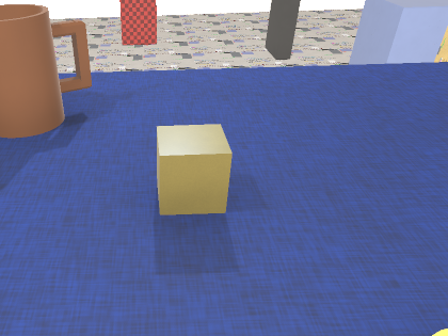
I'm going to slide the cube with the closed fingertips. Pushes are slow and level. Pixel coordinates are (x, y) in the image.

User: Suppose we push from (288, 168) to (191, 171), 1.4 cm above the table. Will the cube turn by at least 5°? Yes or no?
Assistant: Yes
